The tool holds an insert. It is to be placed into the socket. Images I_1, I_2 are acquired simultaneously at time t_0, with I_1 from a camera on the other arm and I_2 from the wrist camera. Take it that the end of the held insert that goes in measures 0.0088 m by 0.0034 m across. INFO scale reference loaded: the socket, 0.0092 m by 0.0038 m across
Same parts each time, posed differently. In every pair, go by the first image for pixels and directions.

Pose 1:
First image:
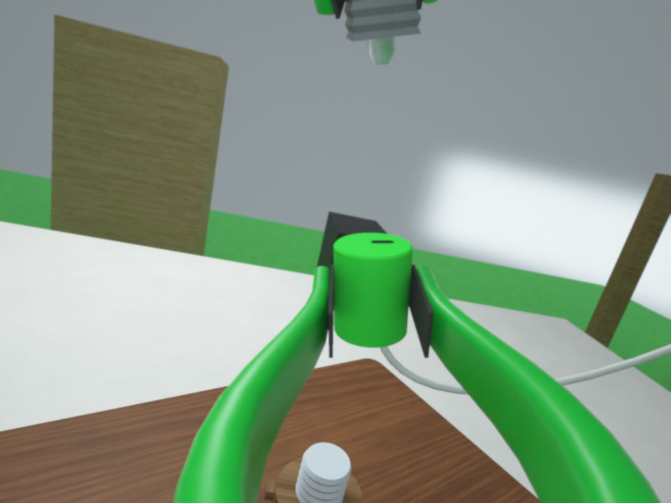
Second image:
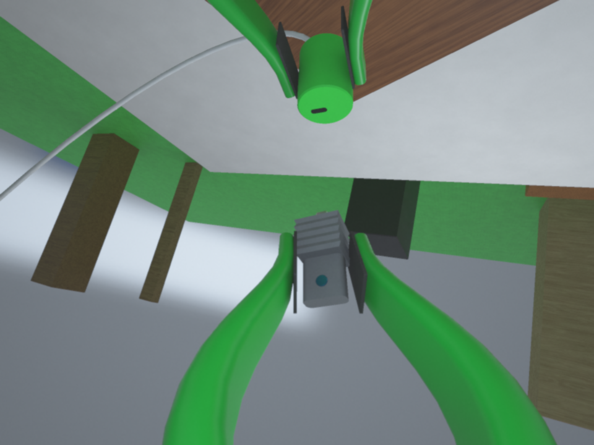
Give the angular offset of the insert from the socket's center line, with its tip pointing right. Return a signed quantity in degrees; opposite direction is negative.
4

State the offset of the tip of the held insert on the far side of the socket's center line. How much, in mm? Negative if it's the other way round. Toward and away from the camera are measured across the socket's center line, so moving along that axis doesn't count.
-1.4

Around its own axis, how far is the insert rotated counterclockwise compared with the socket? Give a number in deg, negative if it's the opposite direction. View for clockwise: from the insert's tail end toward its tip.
4

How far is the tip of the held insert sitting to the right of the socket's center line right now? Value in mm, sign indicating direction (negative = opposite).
-2.6

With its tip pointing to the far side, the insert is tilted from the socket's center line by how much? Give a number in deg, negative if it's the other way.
13

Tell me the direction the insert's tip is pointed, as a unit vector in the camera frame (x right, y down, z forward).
[0.10, 0.84, 0.53]

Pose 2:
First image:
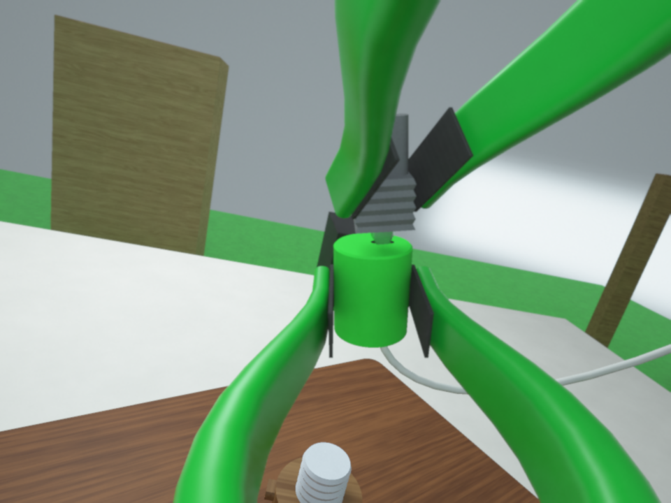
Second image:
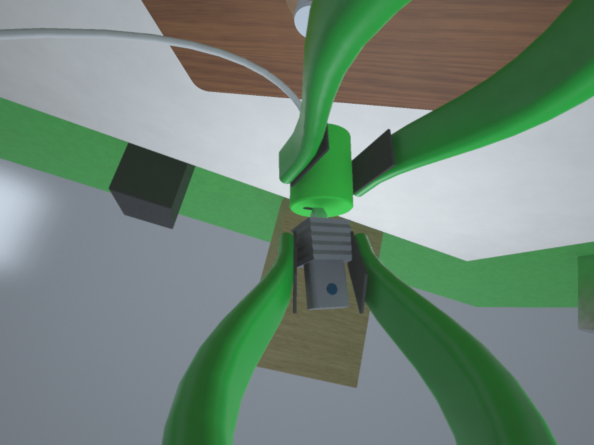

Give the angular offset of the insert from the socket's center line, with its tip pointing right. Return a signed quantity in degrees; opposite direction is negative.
3

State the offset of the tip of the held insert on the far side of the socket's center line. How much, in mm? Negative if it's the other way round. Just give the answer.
-5.5

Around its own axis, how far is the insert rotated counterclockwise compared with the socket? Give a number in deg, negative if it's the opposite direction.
0

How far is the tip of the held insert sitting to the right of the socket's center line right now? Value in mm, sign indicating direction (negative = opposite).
0.2

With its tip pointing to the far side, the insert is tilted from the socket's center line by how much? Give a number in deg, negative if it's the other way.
4

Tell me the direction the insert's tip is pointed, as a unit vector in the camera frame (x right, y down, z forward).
[0.07, 0.91, 0.40]
